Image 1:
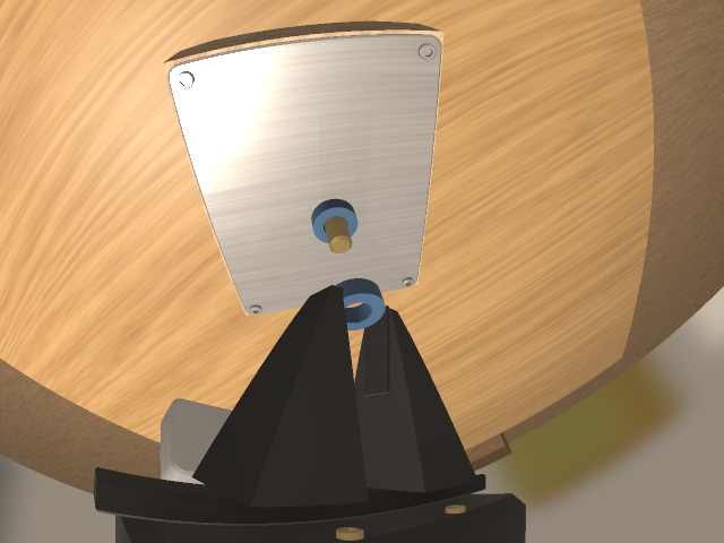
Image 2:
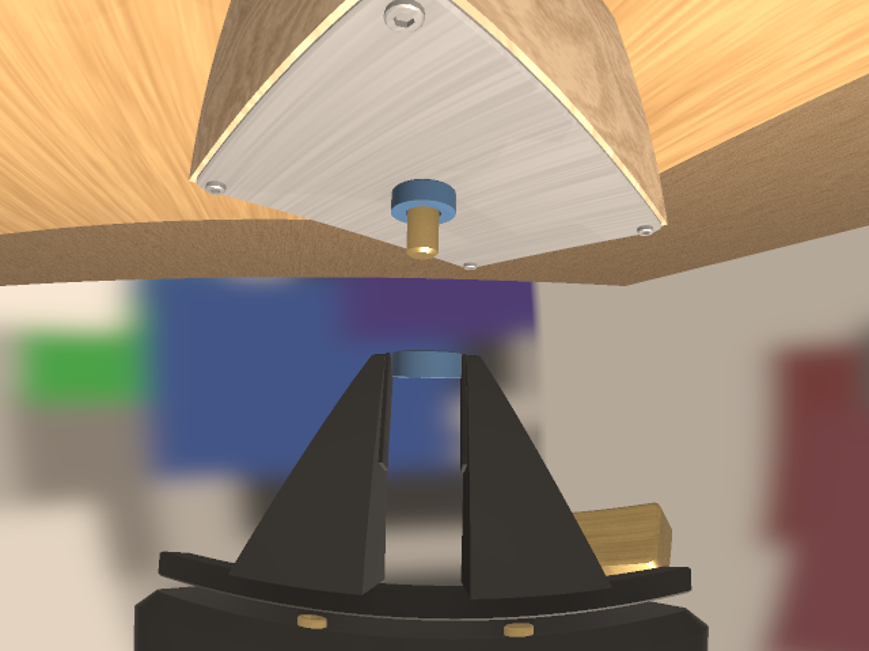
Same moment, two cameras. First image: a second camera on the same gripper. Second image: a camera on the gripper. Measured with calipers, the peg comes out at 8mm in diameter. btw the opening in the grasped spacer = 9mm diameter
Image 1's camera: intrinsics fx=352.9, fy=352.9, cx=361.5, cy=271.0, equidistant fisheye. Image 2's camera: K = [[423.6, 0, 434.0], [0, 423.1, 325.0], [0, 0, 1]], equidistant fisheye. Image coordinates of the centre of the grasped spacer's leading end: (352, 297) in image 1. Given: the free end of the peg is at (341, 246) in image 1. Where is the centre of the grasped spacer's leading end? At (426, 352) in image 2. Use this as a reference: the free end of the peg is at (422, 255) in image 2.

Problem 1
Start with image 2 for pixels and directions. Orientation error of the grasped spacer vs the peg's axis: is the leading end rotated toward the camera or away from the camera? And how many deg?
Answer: 0.0°
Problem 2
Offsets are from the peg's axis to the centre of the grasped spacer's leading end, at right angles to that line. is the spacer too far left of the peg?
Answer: no
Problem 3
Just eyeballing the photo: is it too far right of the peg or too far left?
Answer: It's too far right.
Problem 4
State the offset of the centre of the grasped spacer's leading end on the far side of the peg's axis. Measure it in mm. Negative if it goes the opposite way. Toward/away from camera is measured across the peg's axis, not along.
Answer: 0.0
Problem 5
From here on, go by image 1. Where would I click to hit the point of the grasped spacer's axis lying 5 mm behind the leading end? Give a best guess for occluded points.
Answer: (356, 310)
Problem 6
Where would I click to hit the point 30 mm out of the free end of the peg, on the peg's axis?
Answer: (360, 315)
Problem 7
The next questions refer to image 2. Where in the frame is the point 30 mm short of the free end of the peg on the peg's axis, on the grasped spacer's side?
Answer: (419, 378)
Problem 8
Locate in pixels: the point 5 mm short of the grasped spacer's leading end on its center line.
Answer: (426, 373)
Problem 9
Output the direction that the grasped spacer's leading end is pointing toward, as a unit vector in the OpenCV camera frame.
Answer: [0.02, -0.99, 0.14]
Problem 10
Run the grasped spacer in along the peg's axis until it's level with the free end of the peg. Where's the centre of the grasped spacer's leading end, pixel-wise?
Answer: (428, 256)
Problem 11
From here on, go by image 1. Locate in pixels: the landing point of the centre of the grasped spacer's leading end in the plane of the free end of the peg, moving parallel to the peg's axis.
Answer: (338, 244)
